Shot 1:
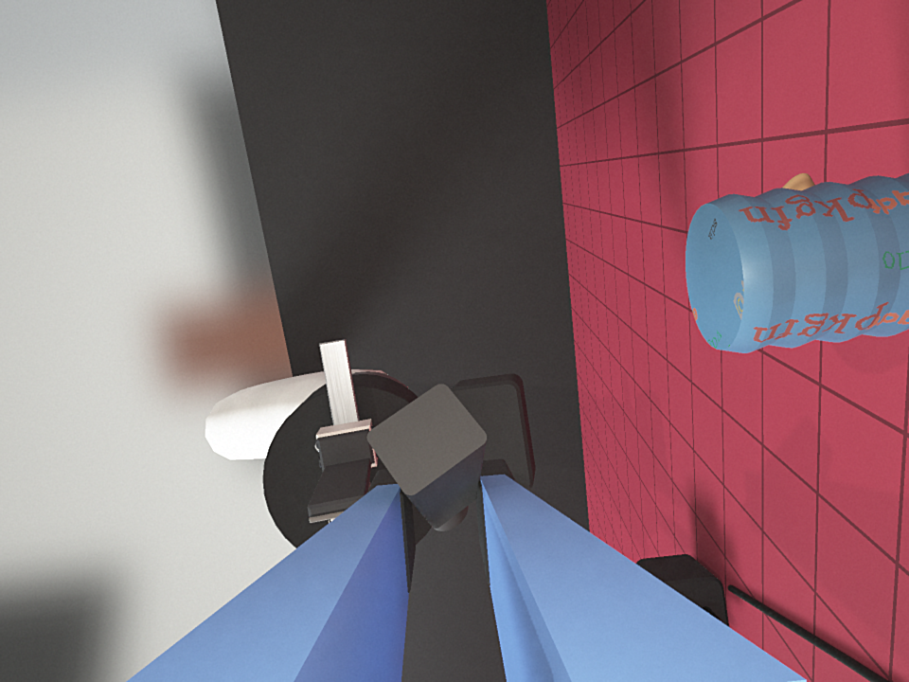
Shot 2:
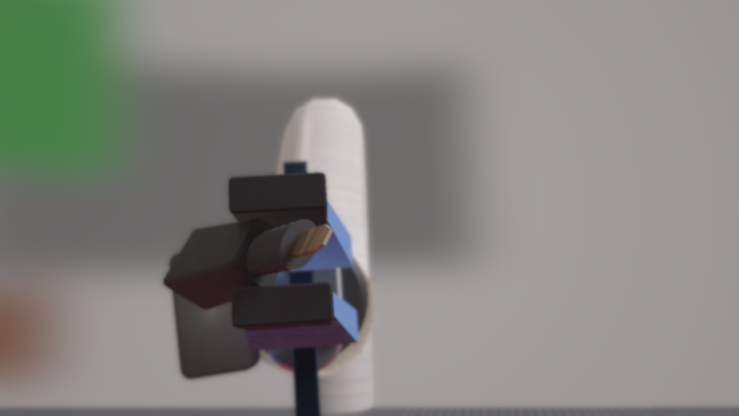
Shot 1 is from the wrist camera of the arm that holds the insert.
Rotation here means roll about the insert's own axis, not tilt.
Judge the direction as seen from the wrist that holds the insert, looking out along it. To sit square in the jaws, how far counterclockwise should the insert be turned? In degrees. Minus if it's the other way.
-31
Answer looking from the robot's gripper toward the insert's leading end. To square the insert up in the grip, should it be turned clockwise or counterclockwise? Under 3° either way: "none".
clockwise
